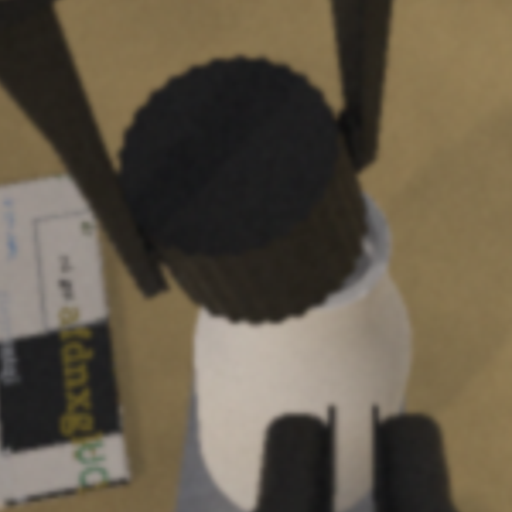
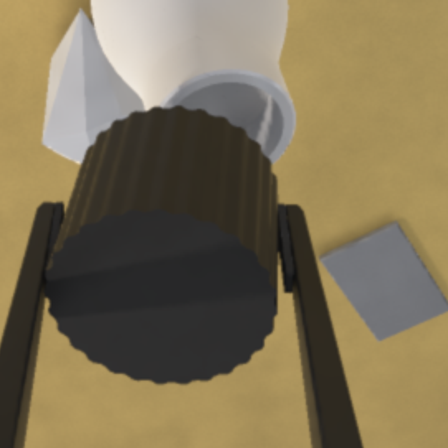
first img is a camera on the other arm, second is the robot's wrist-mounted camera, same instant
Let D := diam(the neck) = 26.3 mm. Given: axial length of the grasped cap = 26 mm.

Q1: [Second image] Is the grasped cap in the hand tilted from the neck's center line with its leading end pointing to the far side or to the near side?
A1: far side

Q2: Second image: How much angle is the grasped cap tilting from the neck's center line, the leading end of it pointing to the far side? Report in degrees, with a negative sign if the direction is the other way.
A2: 7

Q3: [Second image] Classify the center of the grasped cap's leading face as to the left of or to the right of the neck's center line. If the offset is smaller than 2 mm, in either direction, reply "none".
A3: left

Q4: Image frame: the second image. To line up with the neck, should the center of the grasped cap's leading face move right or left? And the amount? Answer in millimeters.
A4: 10 mm right

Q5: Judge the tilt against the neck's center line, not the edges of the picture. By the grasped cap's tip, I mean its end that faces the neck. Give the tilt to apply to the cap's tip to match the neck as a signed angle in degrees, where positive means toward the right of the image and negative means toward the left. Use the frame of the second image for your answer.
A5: -12°
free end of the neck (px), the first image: (313, 239)
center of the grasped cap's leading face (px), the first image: (266, 229)
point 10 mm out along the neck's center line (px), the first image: (316, 210)
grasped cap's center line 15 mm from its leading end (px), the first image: (244, 186)
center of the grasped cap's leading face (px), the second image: (177, 189)
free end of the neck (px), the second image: (223, 131)
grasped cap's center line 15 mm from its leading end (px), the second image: (167, 251)
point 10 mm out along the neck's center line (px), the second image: (233, 168)
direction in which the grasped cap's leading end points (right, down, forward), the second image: [0.11, -0.47, 0.88]
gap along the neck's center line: 14 mm
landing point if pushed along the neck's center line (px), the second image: (168, 137)
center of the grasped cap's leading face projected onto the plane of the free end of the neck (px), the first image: (264, 268)
